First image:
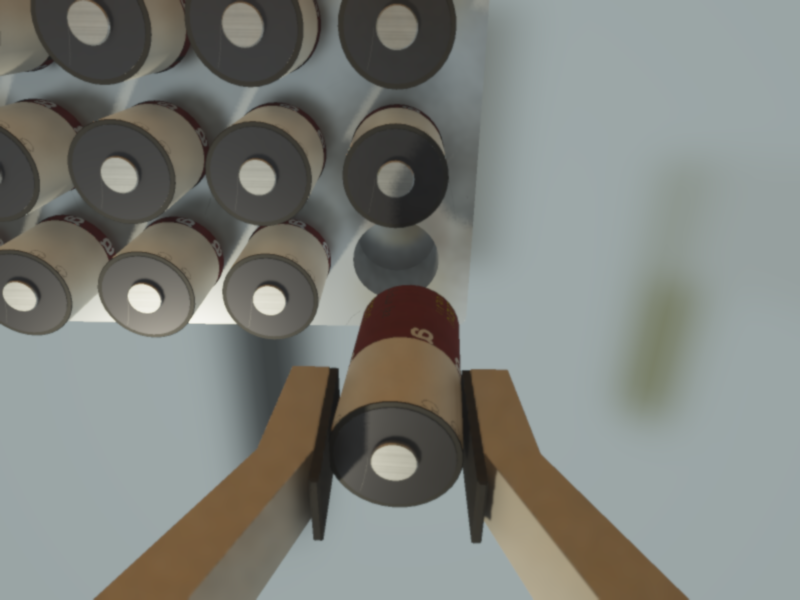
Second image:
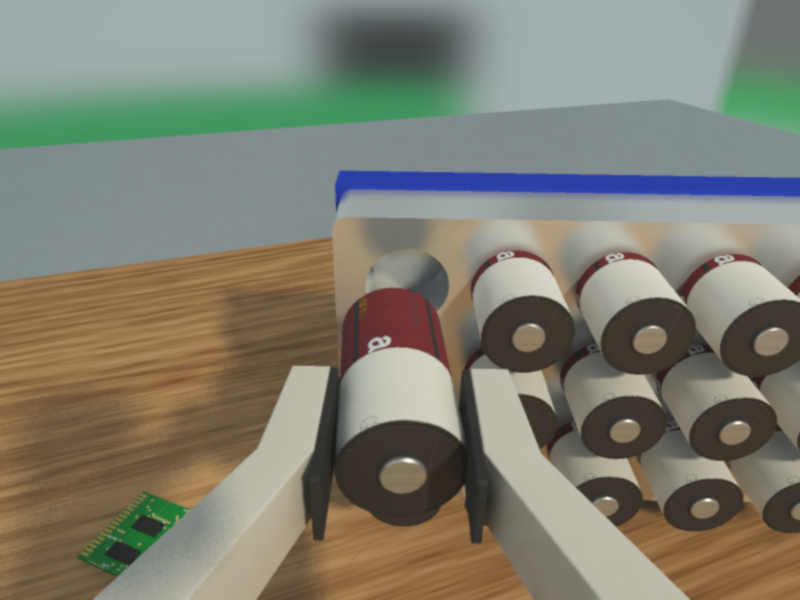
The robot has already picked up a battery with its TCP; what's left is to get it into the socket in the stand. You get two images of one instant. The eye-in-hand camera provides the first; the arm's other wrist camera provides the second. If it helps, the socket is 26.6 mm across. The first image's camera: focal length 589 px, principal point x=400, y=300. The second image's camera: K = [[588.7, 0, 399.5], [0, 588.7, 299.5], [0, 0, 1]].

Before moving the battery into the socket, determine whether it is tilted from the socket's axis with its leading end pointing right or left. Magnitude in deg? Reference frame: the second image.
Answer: 4° left

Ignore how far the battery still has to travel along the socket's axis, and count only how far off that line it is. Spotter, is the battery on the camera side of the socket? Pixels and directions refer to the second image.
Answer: Yes

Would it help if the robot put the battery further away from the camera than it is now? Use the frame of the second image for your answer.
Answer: Yes

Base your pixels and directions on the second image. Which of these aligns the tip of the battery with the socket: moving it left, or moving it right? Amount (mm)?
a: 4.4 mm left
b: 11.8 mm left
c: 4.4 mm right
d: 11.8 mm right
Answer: c

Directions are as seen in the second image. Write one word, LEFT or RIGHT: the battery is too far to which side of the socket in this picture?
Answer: LEFT

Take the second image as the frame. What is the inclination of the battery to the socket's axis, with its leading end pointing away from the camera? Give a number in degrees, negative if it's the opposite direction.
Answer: 0
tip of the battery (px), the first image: x=410, y=328
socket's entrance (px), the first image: x=395, y=260
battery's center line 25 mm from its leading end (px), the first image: x=403, y=382
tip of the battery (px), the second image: x=391, y=329
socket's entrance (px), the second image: x=407, y=286
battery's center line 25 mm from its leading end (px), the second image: x=396, y=389
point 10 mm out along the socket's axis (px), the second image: x=407, y=302
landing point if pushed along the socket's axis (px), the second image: x=393, y=271
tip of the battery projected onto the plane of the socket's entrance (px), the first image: x=409, y=276
